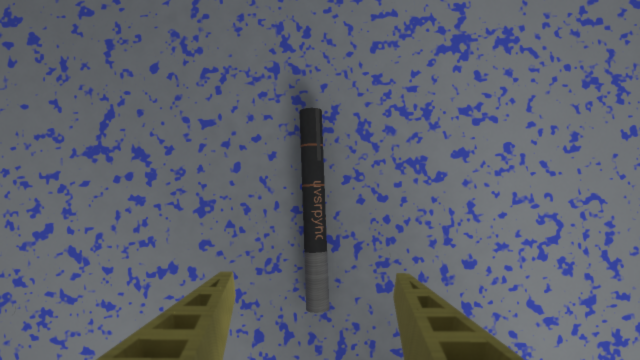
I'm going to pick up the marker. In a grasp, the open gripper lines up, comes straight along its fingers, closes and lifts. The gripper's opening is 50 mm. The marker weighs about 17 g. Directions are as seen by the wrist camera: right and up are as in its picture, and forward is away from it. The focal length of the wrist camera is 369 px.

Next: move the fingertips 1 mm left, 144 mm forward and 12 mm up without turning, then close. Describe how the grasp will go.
It's held firmly, and lifts cleanly.
